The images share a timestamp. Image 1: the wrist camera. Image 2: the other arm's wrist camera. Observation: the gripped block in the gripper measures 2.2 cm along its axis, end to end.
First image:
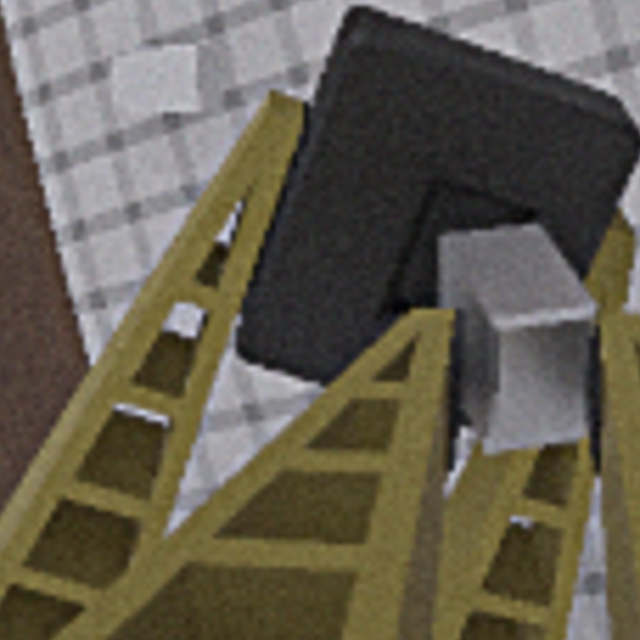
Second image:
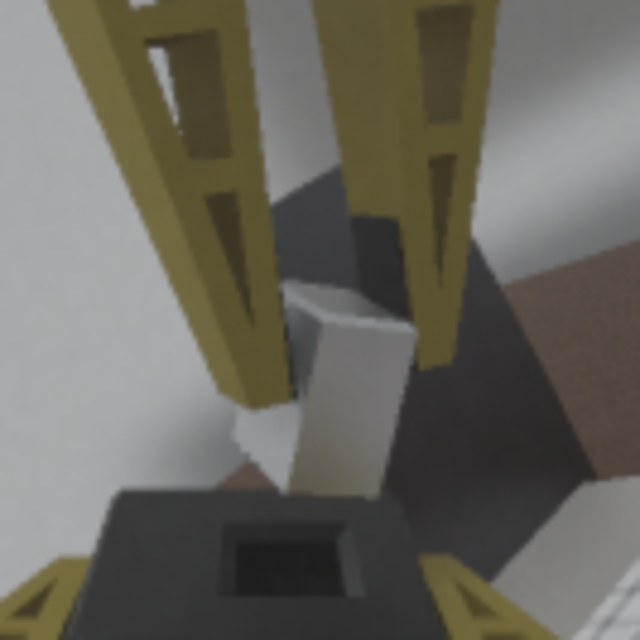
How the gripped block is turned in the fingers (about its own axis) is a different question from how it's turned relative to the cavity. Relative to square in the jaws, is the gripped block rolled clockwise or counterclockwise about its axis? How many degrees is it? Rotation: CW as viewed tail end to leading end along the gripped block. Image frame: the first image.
Clockwise, 1.2 degrees
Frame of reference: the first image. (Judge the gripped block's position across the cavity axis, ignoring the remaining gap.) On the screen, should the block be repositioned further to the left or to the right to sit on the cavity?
It should be repositioned further to the left.
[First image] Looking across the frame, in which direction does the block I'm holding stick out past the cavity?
To the right.
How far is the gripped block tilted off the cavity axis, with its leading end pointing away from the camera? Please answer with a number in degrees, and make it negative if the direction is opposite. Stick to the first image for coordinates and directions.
-6.3
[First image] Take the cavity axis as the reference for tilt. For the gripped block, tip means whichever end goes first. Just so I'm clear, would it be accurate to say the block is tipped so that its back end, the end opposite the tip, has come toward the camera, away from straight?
No
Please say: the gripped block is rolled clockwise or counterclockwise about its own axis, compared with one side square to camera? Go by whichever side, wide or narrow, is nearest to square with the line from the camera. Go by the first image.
Clockwise
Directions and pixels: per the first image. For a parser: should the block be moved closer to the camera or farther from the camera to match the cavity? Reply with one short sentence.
It should be moved farther from the camera.
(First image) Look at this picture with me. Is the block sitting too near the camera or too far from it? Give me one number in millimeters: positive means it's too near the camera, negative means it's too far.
+1 mm
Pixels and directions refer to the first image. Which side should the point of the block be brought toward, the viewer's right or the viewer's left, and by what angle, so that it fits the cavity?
The viewer's right, 9.3°
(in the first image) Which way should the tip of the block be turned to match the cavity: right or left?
Right
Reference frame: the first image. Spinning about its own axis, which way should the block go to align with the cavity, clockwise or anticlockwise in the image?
It should go clockwise.
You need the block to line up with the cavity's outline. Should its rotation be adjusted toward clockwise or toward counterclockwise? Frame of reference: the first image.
It should be adjusted toward clockwise.
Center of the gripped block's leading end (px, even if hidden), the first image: [487, 290]
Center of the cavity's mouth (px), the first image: [461, 271]
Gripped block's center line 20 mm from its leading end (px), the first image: [536, 374]
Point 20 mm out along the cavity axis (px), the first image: [476, 340]
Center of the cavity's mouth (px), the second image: [288, 556]
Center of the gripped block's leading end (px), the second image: [301, 473]
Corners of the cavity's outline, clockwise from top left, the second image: [236, 527], [337, 527], [348, 589], [233, 589]
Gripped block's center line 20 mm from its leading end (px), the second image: [335, 318]
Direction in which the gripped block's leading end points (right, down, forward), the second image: [-0.19, 0.93, 0.31]
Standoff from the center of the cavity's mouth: 10 mm
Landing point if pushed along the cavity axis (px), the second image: [299, 548]
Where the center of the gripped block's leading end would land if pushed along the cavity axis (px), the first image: [479, 257]
